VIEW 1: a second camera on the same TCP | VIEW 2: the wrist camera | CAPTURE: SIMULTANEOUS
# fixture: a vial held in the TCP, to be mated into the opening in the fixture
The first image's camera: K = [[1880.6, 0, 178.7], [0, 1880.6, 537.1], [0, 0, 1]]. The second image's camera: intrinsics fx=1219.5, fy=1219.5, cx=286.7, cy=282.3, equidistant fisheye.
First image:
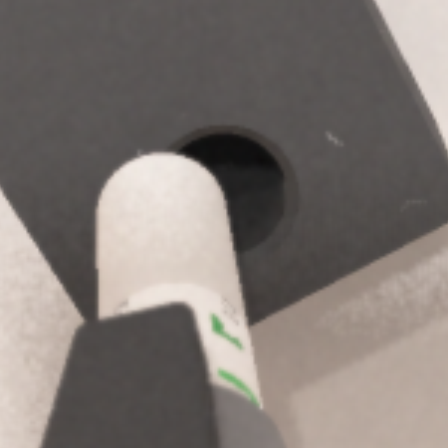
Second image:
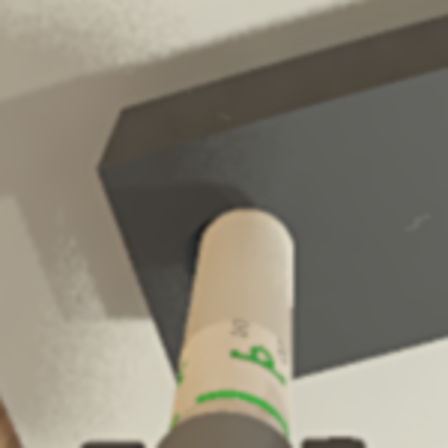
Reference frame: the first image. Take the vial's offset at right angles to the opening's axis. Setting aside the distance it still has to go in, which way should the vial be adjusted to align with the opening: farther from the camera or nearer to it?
Farther
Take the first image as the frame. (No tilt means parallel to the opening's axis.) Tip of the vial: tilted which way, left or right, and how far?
2° to the left
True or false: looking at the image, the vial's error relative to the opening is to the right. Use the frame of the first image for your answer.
False
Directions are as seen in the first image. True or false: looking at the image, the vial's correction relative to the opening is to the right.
True
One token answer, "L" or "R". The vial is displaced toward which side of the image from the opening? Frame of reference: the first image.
L
